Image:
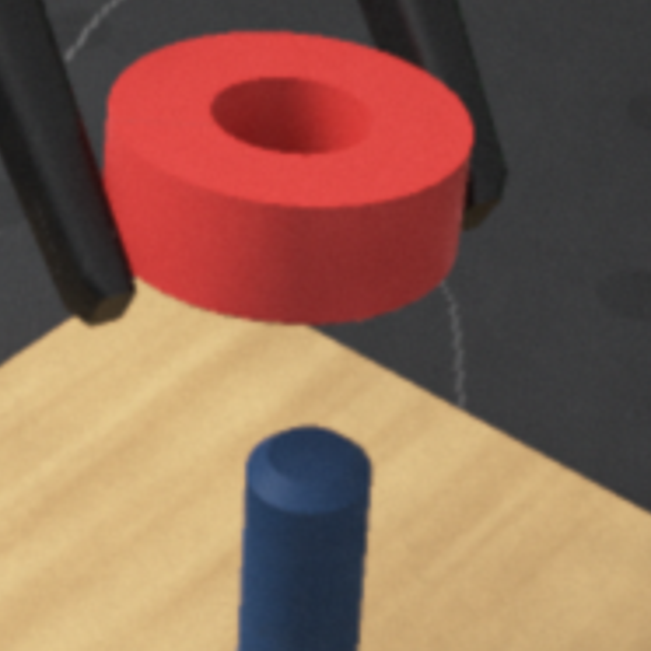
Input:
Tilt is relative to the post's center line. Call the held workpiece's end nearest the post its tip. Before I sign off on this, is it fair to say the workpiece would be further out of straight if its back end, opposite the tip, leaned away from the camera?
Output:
Yes
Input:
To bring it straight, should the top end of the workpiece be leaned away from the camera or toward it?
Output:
Lean it 7.1 degrees toward the camera.
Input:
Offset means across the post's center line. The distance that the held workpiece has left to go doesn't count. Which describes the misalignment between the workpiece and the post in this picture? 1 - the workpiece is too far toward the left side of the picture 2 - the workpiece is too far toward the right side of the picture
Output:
1
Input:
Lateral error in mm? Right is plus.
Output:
-3 mm
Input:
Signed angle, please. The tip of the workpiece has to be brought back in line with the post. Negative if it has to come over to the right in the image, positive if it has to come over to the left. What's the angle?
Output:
-2.6°
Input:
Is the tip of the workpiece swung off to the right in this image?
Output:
No.
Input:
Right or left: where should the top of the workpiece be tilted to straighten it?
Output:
left
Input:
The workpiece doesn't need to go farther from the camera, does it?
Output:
No, it doesn't.
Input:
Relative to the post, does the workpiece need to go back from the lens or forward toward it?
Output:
Forward toward the lens, 5 mm.
